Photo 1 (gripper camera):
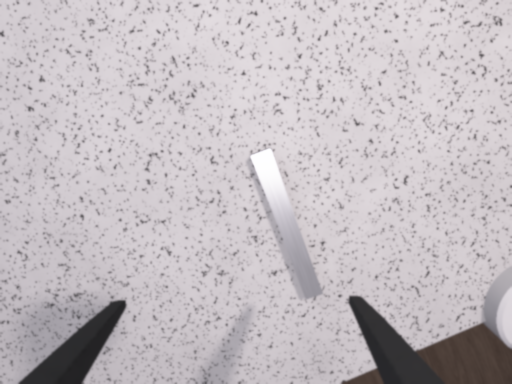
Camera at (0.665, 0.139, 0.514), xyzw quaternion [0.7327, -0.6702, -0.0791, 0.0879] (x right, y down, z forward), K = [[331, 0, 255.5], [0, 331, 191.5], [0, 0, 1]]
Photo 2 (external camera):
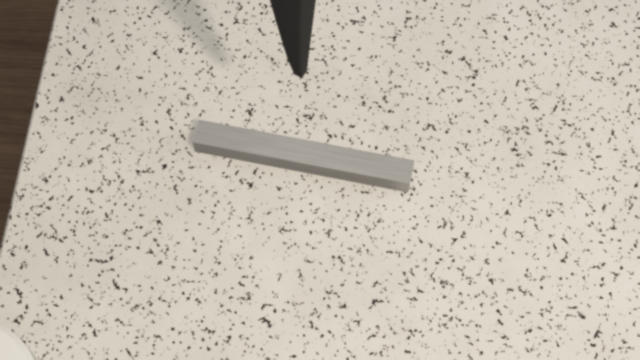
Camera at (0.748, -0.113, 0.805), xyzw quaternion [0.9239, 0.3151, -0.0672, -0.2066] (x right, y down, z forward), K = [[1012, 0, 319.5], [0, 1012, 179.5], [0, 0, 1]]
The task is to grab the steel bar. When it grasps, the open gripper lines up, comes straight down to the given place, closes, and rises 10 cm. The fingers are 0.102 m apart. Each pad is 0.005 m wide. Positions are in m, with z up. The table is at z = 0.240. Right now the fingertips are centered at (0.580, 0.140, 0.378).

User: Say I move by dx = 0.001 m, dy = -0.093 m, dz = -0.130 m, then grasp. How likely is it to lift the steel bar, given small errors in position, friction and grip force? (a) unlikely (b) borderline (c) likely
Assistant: a
